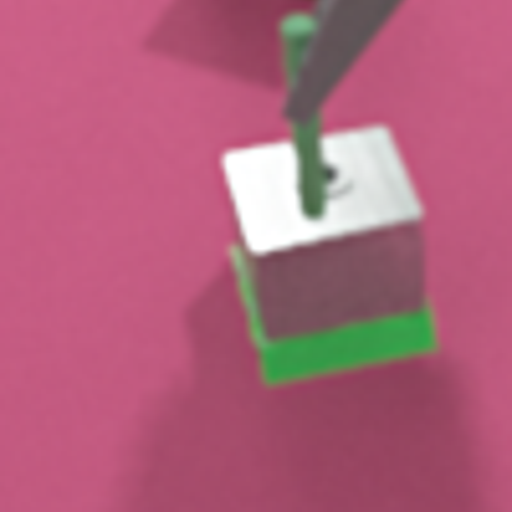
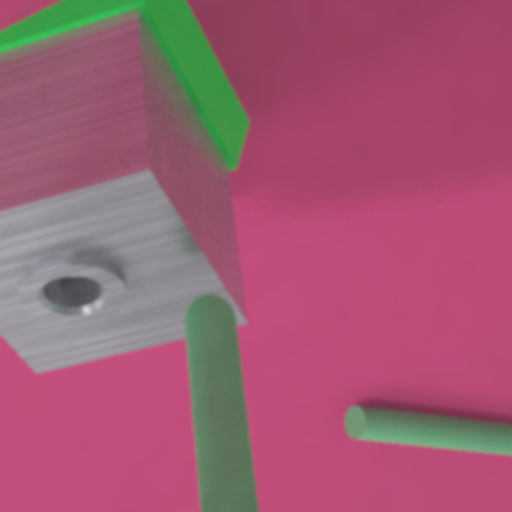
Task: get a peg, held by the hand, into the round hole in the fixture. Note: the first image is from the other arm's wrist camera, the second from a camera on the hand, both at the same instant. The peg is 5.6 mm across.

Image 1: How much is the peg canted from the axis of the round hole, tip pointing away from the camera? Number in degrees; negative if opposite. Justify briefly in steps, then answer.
Tip at [314, 219]
30 mm back along its center line: [303, 87]
If it were straight, that would be at [303, 87]
The difference has a component of 0.0 px farther from the camera
At about 3.44 px/mm, that's 0.0 / 3.44 = 0.0 mm
Its rear end leans asin(0.0 / 30) = 0° that way
Final answer: 0
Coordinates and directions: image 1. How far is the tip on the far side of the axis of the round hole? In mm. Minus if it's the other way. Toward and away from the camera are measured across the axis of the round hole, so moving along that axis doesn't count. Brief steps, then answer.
Image 1: tip at [314, 219], round hole at [320, 173]
Image 2: tip at [208, 298], round hole at [72, 296]
Let g be the gap along the axis, d the offset away from image 1's camera, and s the offset to the right in image 1
s ≈ -1.9 mm
In image 1 it looks -8.2 mm out along the axis: 0.77 g + 0.63 d = -8.2
In image 2 it looks 15.0 mm across the axis (right is positive): -0.97 d - 0.24 s = 15.0
Solving: g = 1.6 mm, d = -15.0 mm
Final answer: -15.0
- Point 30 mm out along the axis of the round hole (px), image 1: [310, 45]
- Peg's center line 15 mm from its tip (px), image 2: [221, 425]
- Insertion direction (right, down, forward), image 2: [-0.01, -0.71, 0.71]
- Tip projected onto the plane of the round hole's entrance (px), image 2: [206, 286]
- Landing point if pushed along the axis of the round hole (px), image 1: [314, 226]
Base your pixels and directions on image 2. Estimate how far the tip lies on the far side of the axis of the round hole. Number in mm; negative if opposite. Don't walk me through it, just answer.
-0.7
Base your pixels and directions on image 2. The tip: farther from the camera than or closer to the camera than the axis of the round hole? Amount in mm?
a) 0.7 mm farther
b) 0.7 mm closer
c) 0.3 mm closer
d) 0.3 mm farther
b
